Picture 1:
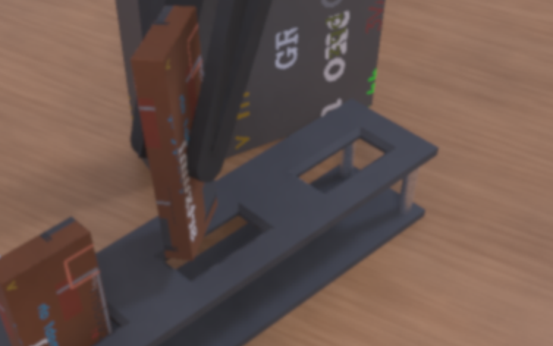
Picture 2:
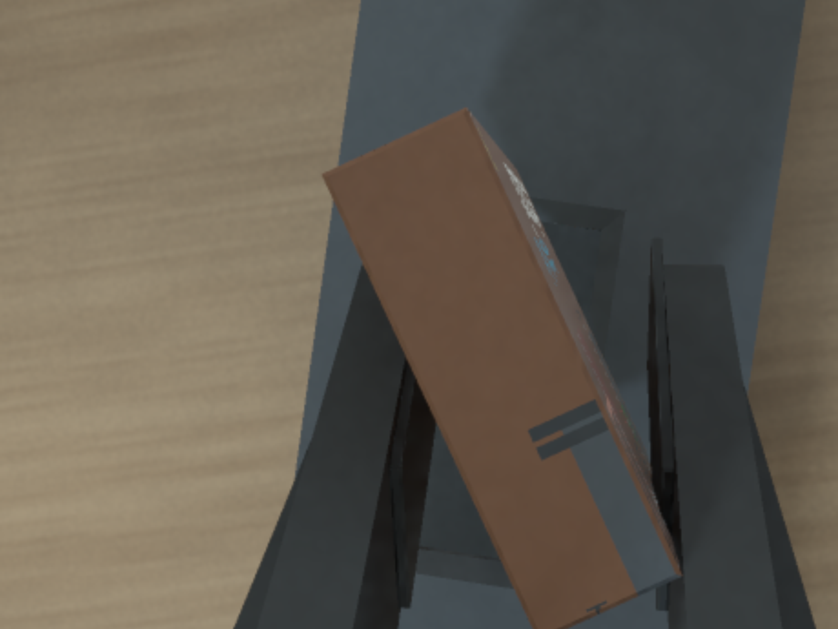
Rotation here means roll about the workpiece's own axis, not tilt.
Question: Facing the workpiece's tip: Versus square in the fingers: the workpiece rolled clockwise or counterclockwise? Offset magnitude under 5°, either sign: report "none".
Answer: clockwise

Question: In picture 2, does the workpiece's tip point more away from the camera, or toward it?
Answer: away

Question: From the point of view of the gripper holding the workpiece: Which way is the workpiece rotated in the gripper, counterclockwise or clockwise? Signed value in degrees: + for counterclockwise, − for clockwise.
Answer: 25

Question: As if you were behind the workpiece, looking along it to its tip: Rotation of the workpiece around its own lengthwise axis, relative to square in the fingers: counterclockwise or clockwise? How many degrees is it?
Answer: 25° counterclockwise

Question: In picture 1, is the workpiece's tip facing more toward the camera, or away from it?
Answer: away
